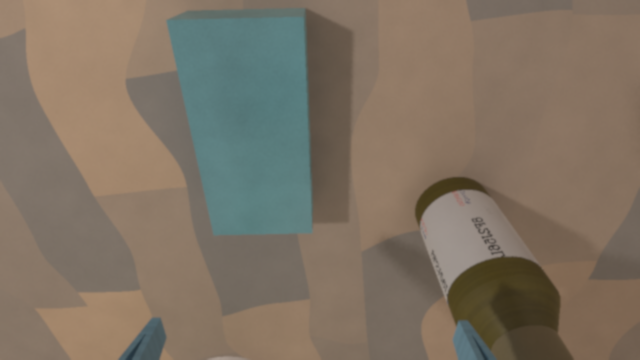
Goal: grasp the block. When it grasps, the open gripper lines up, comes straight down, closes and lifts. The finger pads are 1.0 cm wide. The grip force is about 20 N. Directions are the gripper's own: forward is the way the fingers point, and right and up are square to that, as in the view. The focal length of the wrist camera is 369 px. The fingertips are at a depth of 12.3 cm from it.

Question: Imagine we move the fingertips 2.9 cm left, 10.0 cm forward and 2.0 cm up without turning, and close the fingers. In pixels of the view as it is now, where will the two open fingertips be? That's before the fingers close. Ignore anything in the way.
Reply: (168, 139) and (350, 143)

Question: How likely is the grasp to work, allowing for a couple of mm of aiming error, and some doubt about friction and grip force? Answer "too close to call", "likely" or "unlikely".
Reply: likely
